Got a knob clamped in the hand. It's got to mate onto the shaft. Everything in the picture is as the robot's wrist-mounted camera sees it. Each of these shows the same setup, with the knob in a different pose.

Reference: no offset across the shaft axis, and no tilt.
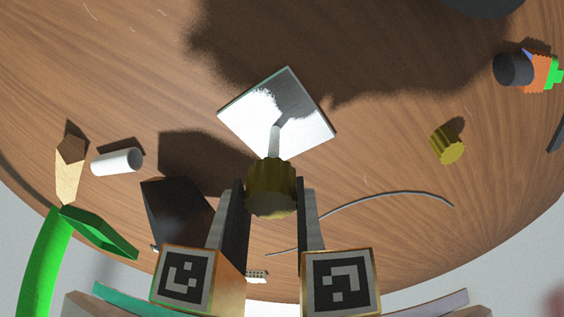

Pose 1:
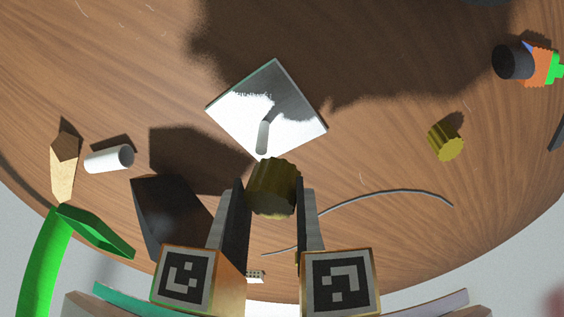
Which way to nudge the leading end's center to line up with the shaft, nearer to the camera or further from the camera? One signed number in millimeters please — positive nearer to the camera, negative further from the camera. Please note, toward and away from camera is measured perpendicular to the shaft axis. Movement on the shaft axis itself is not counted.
3
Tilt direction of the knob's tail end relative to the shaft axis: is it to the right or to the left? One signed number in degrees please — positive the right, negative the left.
-11

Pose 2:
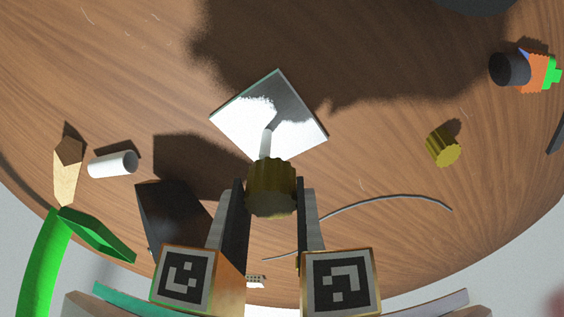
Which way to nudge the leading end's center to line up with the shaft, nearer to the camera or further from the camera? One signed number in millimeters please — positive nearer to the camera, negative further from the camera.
-1
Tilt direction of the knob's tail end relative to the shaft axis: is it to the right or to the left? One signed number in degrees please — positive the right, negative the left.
0

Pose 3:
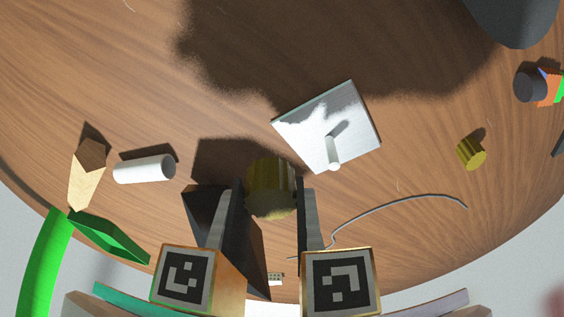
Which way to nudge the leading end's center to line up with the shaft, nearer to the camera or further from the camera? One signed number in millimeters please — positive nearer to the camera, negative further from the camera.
-6
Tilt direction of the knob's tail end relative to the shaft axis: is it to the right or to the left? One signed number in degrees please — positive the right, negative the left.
3

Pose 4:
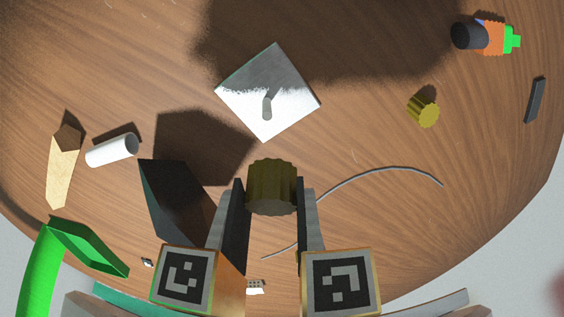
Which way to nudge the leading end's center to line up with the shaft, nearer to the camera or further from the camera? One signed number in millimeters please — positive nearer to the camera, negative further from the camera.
9
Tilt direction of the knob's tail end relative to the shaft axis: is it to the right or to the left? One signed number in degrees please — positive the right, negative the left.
-6

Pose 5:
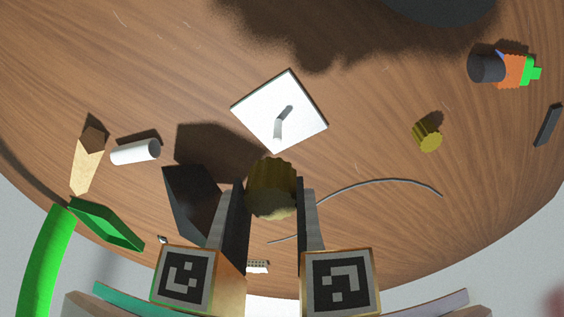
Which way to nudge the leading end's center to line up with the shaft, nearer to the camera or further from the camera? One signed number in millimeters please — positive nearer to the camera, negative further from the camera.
-9
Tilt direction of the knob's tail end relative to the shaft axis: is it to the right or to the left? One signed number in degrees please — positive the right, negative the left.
-2

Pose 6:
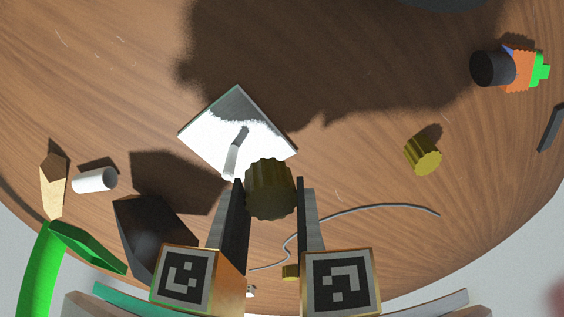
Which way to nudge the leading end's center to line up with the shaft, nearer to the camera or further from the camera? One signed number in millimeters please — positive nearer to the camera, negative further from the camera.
-6
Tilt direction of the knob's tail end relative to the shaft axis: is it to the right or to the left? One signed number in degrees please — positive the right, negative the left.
5

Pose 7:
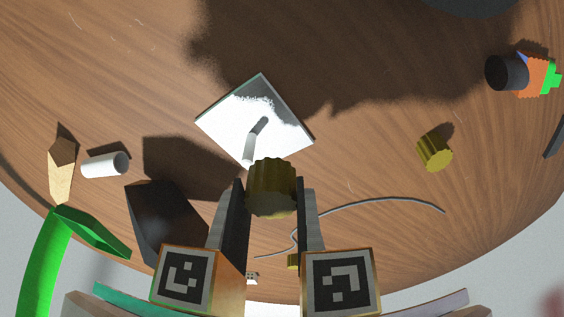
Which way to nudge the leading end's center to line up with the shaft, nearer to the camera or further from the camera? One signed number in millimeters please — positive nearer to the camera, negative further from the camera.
-4
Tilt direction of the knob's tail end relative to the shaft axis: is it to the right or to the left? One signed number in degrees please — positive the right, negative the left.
0
